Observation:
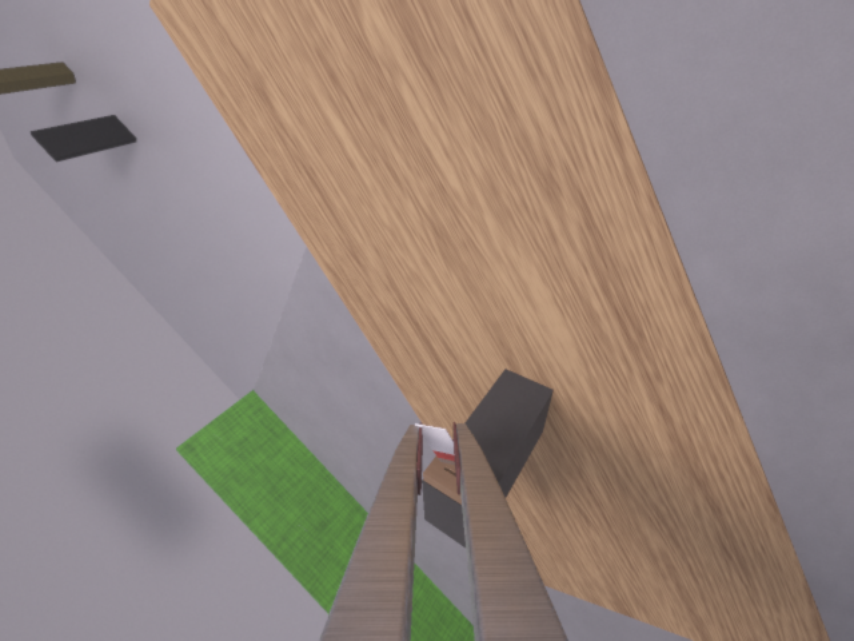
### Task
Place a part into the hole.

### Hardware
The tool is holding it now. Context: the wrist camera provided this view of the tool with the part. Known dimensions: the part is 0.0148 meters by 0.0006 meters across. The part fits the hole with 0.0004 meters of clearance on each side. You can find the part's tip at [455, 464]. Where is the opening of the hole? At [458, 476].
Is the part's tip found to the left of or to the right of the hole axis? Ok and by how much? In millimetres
left, 1.9 mm
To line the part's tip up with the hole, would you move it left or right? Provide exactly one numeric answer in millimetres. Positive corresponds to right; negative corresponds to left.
+1.9
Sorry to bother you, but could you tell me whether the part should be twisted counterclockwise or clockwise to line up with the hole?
Clockwise
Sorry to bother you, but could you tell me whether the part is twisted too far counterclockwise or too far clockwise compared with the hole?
Counterclockwise
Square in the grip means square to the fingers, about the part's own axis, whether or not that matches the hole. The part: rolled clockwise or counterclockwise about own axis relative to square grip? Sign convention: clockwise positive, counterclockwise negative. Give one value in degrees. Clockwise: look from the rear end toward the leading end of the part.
+25
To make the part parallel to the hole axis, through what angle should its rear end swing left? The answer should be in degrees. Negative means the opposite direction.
-20
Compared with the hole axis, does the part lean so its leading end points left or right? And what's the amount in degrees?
right, 20°
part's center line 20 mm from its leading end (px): [438, 440]
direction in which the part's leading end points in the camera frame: [0.38, 0.72, 0.58]
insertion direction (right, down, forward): [0.03, 0.78, 0.63]
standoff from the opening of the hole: 11.9 mm
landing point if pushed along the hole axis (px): [454, 478]
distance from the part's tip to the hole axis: 2.3 mm
